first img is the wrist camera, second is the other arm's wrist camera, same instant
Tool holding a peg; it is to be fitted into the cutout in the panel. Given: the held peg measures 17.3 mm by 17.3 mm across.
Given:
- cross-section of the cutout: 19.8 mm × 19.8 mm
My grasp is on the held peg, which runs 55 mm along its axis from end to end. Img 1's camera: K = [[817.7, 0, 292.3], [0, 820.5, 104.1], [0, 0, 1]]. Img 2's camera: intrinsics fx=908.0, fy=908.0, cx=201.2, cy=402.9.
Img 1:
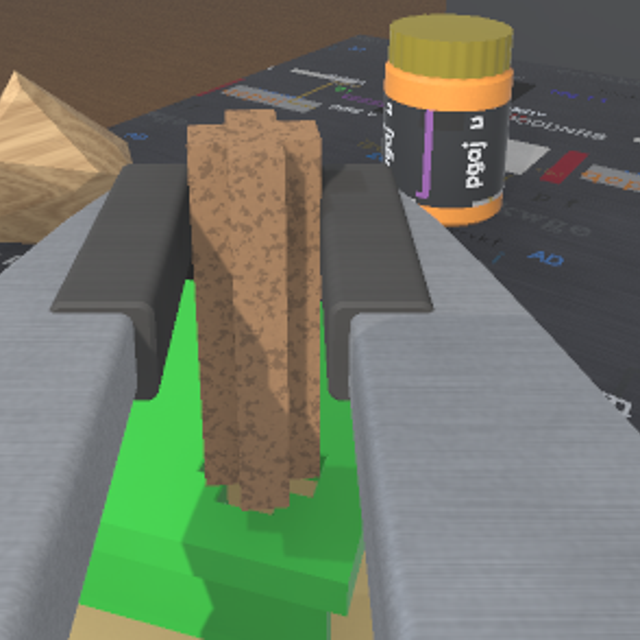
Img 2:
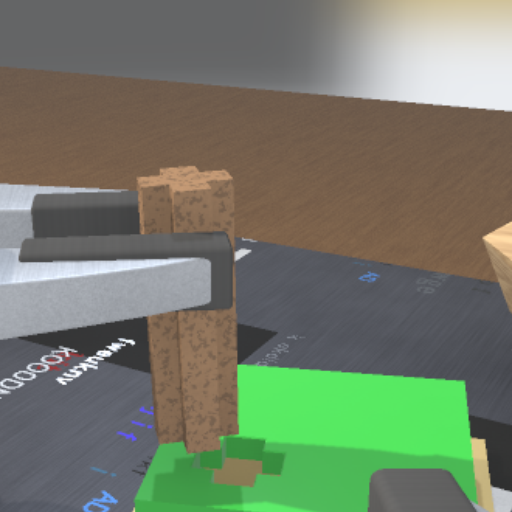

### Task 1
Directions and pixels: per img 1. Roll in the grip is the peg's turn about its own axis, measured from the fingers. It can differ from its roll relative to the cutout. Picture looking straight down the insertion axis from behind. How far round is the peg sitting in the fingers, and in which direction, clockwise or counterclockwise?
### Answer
6° counterclockwise
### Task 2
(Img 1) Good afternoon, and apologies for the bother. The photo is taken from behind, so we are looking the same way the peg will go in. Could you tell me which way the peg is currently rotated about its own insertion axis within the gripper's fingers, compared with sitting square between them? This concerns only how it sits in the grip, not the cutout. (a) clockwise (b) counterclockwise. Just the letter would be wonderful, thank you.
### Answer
b
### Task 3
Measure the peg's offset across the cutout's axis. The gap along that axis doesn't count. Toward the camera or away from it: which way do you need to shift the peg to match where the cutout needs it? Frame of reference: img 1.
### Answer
Away
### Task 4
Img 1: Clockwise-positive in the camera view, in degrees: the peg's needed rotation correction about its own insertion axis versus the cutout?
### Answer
22°
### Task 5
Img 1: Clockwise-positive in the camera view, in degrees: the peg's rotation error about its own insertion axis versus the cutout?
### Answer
-22°
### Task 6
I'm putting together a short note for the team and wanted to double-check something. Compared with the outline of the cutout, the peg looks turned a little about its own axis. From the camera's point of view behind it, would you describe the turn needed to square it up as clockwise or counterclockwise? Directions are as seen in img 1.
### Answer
Clockwise
